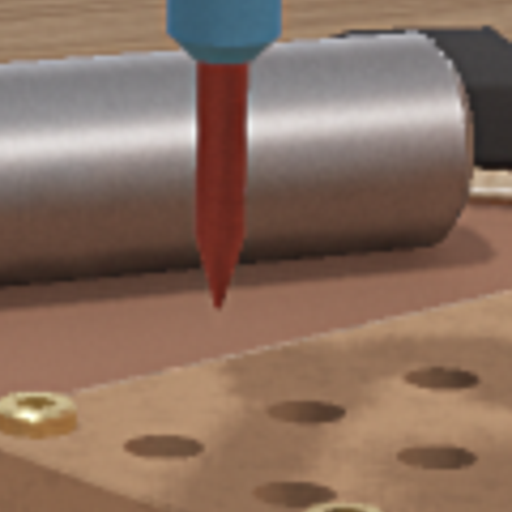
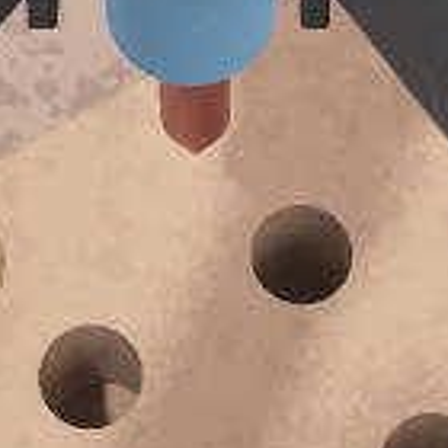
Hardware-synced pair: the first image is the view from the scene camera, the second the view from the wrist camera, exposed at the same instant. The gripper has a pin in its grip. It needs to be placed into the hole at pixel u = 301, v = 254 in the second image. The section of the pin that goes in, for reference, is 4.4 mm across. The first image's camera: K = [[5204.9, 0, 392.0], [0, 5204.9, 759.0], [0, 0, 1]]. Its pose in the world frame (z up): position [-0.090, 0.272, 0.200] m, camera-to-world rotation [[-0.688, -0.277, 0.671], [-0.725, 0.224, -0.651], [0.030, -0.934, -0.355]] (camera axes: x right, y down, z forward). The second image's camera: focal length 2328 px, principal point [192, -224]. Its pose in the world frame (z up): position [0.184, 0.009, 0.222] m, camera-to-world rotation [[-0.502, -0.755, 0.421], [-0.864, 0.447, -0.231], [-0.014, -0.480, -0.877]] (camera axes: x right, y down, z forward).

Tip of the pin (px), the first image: [218, 307]
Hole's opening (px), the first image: [306, 412]
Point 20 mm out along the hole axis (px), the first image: [312, 184]
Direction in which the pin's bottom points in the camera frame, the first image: [-0.03, 0.93, 0.36]
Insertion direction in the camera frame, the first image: [-0.03, 0.93, 0.36]
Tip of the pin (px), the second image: [196, 149]
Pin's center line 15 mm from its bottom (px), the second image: [193, 63]
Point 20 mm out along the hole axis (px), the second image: [310, 153]
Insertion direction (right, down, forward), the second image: [0.01, 0.48, 0.88]
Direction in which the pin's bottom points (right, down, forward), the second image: [0.01, 0.48, 0.88]
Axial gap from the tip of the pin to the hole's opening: 8.2 mm
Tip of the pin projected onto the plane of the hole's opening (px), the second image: [198, 191]
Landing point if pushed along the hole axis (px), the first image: [216, 400]

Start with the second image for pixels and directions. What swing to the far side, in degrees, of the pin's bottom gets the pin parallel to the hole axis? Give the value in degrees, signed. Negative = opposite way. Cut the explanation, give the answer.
0

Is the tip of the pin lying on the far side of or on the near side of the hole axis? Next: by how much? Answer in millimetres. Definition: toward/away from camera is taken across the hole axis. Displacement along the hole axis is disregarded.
Far side, 4.2 mm

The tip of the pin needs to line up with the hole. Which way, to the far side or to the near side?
Near side
